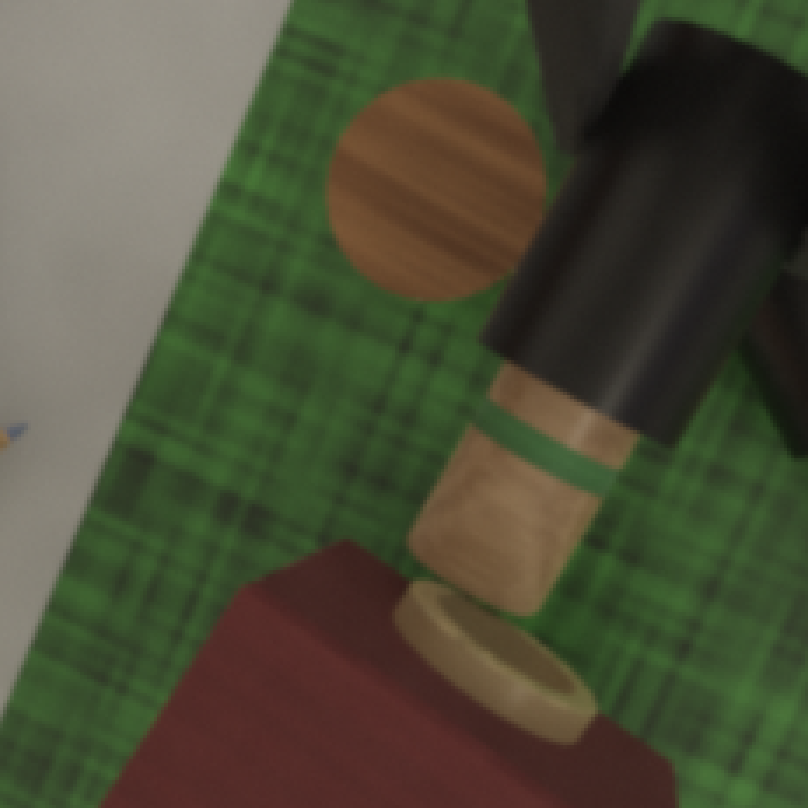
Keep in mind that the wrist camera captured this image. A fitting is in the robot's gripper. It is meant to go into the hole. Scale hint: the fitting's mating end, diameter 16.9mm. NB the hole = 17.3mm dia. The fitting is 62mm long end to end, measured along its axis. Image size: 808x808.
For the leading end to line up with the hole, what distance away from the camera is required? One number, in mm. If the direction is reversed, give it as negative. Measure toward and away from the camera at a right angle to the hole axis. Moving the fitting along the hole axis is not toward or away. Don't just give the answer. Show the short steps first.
Leading end at (470, 577), hole at (505, 642)
Gap along the axis ≈ 1.4 mm
Pushed straight in, it lands at (463, 587)
Its miss has a component of 21.7 px away from the camera
Scale that way ≈ 1.76 px/mm
Offset = 21.7 / 1.76 = 12.3 mm
Answer: -12.3

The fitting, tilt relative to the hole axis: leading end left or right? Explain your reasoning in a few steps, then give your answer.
Leading end at (470, 577)
50 mm back along its center line: (694, 182)
If it were straight, that would be at (723, 201)
The difference has a component of 33.5 px left
At about 9.27 px/mm, that's 33.5 / 9.27 = 3.6 mm
Its back end leans asin(3.6 / 50) = 4° that way, so its leading end points right
Answer: Right
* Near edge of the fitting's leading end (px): (460, 588)
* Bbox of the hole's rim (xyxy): [436, 594, 575, 694]
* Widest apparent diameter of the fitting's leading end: 142 px
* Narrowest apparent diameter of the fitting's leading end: 28 px
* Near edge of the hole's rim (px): (497, 658)
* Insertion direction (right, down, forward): [-0.54, 0.83, 0.13]
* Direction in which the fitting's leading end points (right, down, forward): [-0.47, 0.87, 0.15]
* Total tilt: 4°
